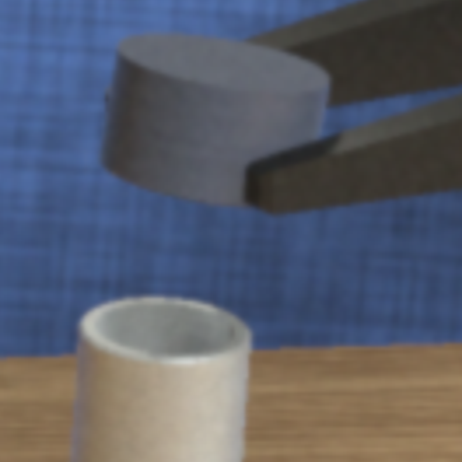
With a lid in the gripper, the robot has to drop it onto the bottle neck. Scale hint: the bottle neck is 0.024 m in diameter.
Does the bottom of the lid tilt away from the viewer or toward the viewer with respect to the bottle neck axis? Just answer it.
toward

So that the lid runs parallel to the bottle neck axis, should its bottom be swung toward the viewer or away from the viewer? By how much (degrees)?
5 deg away

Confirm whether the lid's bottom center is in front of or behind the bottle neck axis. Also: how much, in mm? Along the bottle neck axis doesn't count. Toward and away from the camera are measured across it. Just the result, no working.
3.5 mm behind

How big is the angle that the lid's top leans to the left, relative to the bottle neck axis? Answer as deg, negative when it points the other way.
-5

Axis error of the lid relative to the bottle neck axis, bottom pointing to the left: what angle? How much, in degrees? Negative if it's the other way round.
5
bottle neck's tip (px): (165, 328)
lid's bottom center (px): (204, 176)
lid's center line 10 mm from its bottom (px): (216, 106)
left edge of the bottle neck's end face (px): (83, 322)
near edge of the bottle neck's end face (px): (162, 358)
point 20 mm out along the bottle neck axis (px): (174, 192)
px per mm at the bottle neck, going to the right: 7.2
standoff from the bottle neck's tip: 21.3 mm
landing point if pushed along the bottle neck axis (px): (194, 320)
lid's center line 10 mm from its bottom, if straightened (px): (209, 107)
